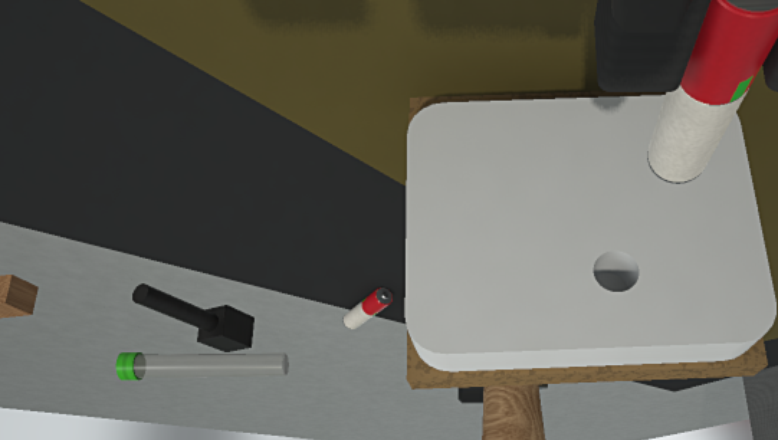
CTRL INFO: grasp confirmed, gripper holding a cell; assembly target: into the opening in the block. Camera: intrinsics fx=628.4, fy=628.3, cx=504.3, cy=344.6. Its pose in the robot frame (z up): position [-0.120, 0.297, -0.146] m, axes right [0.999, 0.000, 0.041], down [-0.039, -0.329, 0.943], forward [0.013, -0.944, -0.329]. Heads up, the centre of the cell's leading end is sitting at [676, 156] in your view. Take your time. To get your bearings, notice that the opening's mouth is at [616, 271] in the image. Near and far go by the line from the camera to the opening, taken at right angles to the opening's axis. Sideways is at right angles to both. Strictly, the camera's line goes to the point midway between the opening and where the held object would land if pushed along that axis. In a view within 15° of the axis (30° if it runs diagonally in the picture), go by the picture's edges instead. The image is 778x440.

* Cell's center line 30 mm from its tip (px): [722, 51]
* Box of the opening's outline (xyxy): [593, 250, 639, 292]
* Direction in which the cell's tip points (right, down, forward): [0.07, 0.16, 0.98]
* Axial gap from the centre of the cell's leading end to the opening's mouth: 58.7 mm
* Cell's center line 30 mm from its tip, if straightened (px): [735, 17]
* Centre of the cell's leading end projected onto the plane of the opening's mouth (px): [619, 292]
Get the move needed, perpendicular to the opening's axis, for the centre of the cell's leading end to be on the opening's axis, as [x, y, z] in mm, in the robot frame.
[-0.3, 0.0, -6.2]
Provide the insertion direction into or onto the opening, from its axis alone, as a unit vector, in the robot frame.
[0.00, -1.00, 0.00]
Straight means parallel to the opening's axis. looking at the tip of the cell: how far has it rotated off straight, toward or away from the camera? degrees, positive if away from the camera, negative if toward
+11°
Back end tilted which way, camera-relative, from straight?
Toward the camera.
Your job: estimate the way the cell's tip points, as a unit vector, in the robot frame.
[0.08, -0.98, -0.17]
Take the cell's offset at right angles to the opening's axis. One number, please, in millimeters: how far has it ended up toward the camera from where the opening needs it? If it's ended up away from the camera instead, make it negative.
+5.5 mm
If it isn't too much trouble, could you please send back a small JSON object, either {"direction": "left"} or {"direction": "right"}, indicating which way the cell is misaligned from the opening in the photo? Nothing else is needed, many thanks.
{"direction": "right"}
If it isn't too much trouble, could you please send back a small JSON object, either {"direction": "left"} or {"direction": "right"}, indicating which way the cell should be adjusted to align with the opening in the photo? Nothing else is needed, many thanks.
{"direction": "left"}
